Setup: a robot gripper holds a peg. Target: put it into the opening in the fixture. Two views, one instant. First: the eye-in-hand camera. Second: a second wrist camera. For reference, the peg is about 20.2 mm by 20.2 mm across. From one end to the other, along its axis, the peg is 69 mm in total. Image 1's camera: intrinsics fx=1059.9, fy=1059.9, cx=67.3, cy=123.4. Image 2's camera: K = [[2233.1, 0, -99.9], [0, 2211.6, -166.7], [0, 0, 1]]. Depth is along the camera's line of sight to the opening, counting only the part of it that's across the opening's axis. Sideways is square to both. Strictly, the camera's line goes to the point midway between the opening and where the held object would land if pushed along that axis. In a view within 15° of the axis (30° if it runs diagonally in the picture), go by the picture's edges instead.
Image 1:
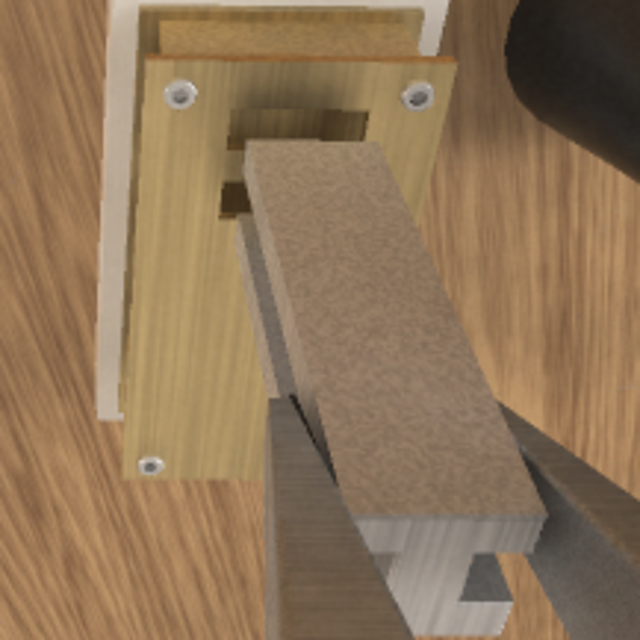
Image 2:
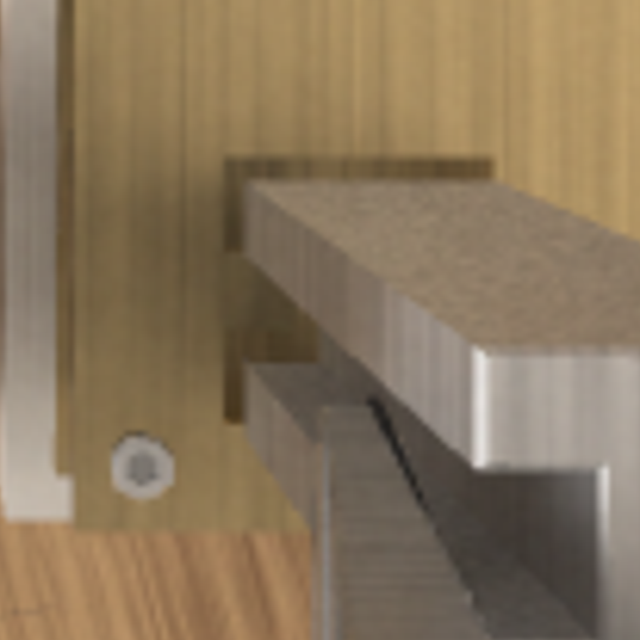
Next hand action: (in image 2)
It's lined up and straight, so push it straight in.
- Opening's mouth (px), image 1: (291, 166)
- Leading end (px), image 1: (303, 192)
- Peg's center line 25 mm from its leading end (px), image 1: (337, 298)
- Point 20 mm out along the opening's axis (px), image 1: (315, 243)
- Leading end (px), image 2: (372, 308)
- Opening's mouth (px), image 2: (359, 291)
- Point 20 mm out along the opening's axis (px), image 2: (417, 337)
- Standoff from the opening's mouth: 7.3 mm
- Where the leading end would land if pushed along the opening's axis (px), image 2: (352, 292)
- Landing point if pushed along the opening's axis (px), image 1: (294, 166)
